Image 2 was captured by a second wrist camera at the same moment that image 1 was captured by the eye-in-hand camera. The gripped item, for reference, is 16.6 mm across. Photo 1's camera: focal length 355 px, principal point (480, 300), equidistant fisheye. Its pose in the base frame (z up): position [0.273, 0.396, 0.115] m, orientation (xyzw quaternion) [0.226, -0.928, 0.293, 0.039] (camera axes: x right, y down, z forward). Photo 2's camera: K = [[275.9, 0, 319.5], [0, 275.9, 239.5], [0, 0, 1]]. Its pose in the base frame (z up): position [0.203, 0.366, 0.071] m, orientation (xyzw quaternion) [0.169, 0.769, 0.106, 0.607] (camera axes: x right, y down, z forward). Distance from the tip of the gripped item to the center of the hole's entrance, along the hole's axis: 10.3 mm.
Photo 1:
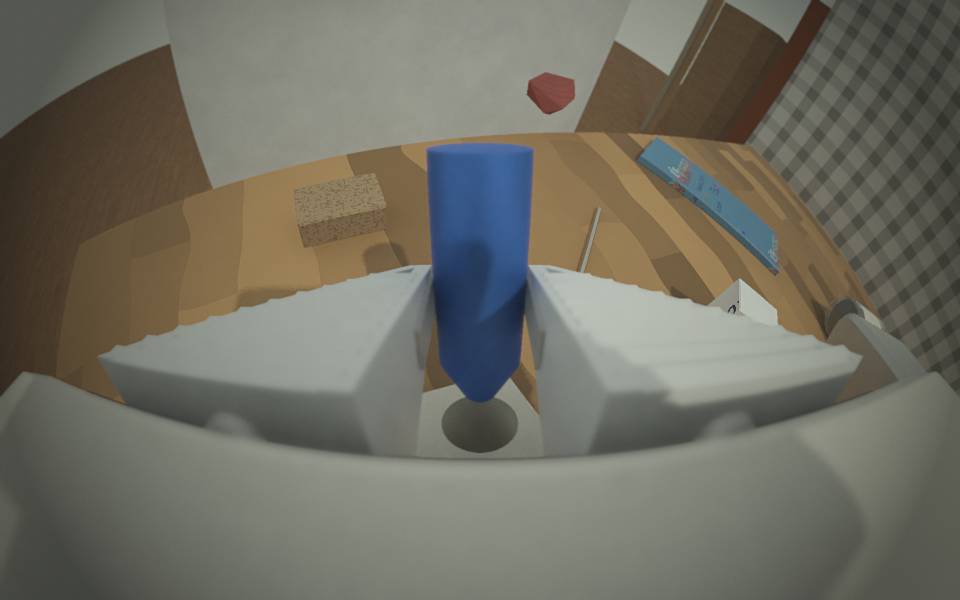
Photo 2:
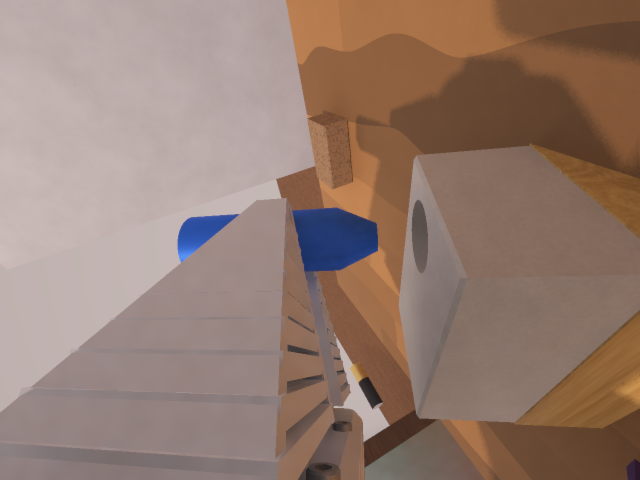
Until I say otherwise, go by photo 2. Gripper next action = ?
It's lined up and straight, so guide it straight in.
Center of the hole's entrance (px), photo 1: (479, 421)
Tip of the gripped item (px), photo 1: (479, 390)
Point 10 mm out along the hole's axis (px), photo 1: (480, 393)
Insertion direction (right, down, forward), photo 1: [-0.01, 0.86, 0.50]
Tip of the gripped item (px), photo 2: (376, 237)
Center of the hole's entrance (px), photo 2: (418, 236)
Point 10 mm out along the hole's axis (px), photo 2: (378, 238)
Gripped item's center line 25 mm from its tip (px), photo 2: (283, 241)
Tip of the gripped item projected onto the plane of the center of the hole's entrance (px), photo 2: (418, 235)
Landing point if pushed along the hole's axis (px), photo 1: (479, 420)
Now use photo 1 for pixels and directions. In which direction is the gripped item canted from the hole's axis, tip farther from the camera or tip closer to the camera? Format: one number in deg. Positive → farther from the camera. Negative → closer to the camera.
0
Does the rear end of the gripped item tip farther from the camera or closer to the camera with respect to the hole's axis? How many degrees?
0°
